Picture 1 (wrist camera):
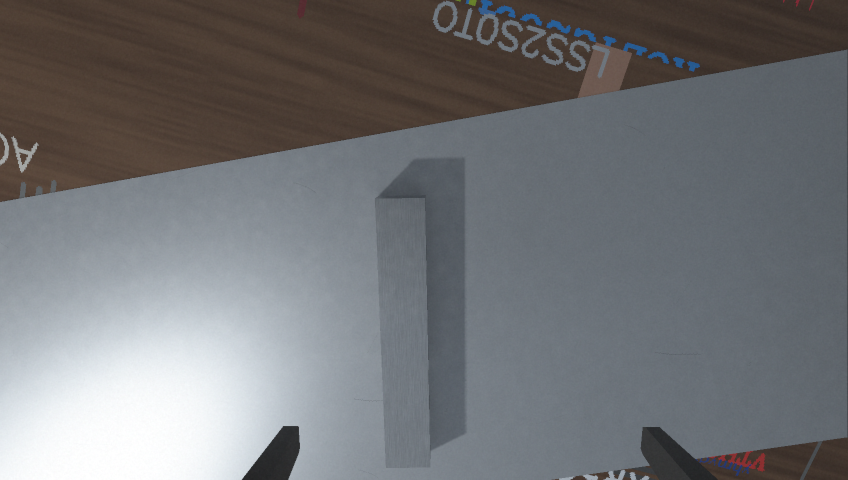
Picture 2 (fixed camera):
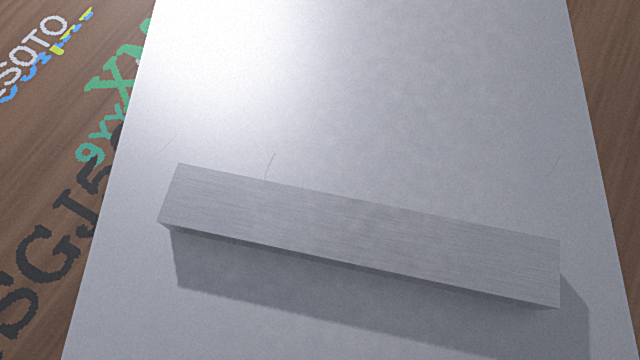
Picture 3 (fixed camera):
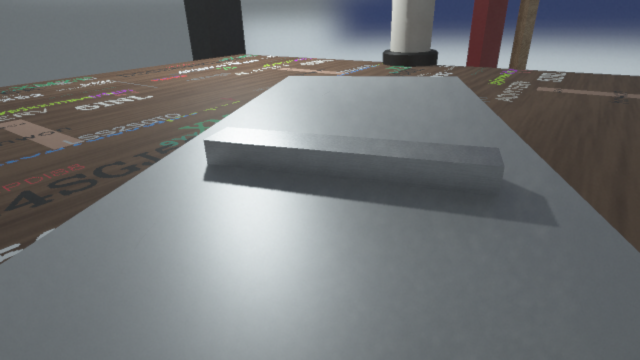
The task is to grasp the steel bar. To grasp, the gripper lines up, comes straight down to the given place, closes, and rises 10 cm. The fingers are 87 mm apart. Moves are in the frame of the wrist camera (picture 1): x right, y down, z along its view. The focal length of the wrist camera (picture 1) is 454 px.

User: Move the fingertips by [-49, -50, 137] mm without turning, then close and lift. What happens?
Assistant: It swings in the fingers, since they grip too far from its center of mass.

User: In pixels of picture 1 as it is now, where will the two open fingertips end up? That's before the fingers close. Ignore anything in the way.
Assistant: [278, 239] and [435, 239]

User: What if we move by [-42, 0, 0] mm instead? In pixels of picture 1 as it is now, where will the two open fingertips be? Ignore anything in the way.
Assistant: [135, 436] and [475, 437]

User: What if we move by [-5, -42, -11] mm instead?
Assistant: [263, 277] and [641, 276]

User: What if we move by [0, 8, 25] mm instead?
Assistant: [321, 426] and [602, 426]

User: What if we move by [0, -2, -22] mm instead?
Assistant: [269, 473] and [694, 474]

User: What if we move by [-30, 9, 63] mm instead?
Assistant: [267, 390] and [489, 390]
